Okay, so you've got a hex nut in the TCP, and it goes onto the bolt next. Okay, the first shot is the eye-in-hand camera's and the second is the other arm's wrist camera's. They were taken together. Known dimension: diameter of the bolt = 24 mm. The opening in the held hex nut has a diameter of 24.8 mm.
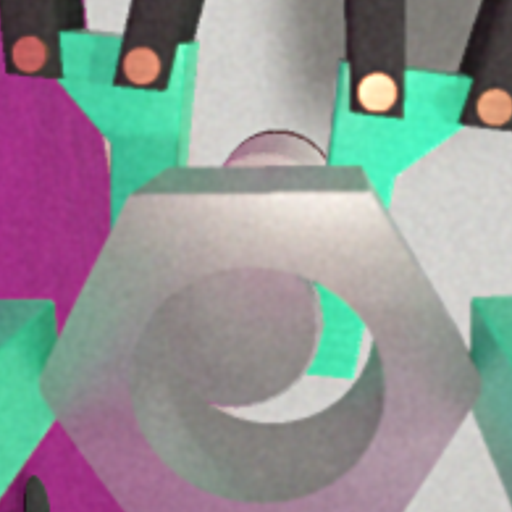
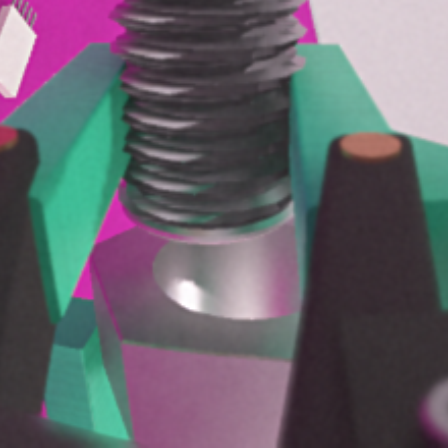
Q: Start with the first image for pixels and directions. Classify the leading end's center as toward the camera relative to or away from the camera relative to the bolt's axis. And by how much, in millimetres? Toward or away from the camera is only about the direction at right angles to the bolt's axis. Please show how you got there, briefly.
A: The first image: leading end at (268, 327), bolt at (230, 326)
The second image: leading end at (249, 264), bolt at (210, 203)
Let g be the gap along the axis, d the offset away from the first image's camera, and s the offset to the right in the first image
s ≈ 4.5 mm
In the first image it looks -1.3 mm out along the axis: 0.32 g + 0.95 d - 0.06 s = -1.3
In the second image it looks 8.2 mm out along the axis: 0.9 g - 0.44 d - 0.03 s = 8.2
Solving: g = 7.5 mm, d = -3.6 mm
Final answer: 3.6 mm toward
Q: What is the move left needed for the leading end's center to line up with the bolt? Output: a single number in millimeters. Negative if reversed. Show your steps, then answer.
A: Leading end at (268, 327), bolt at (230, 326)
Gap along the axis ≈ 7.5 mm
Pushed straight on, it lands at (271, 309)
Its miss has a component of 35.3 px right
Scale that way ≈ 7.89 px/mm
Offset = 35.3 / 7.89 = 4.5 mm
Final answer: 4.5
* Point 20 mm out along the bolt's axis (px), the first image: (212, 383)
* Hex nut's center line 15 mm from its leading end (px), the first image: (259, 371)
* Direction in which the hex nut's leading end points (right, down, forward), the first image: [-0.05, -0.12, 0.99]
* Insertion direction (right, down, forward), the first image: [-0.05, -0.12, 0.99]
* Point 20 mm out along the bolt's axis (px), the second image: (214, 326)
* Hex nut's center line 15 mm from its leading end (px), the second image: (250, 352)
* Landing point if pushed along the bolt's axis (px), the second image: (248, 214)
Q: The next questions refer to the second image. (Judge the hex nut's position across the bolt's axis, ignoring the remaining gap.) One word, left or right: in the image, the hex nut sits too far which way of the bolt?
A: right
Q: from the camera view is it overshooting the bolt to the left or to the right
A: to the right
